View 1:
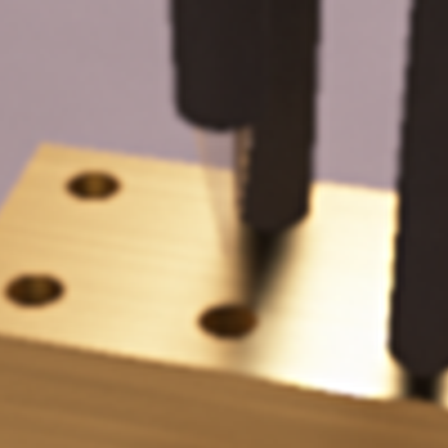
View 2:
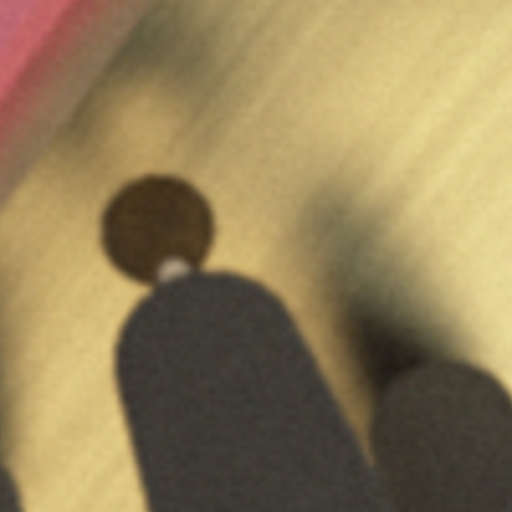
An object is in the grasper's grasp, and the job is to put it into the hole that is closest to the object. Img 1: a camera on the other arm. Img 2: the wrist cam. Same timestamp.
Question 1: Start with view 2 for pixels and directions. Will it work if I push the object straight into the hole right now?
Yes. It's lined up and straight, so push it straight in.

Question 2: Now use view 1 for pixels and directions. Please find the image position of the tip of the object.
(226, 255)

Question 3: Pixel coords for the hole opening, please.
(227, 321)

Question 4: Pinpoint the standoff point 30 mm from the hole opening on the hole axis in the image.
(228, 160)

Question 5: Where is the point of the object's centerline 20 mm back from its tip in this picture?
(222, 143)

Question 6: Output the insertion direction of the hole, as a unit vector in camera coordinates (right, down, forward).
[-0.03, 0.71, 0.71]

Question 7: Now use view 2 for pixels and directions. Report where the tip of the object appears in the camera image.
(173, 270)

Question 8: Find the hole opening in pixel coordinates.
(157, 231)

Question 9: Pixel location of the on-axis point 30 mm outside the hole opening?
(183, 334)

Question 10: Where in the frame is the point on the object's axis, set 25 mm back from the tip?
(205, 356)

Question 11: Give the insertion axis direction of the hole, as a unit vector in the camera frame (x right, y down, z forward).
[0.00, -0.39, 0.92]

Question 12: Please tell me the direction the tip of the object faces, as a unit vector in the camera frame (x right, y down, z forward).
[-0.03, -0.36, 0.93]

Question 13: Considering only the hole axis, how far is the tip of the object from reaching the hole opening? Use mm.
12.4 mm

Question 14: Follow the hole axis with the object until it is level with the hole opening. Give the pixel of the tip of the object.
(163, 231)

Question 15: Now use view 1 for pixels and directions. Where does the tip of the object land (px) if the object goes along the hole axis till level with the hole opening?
(226, 319)
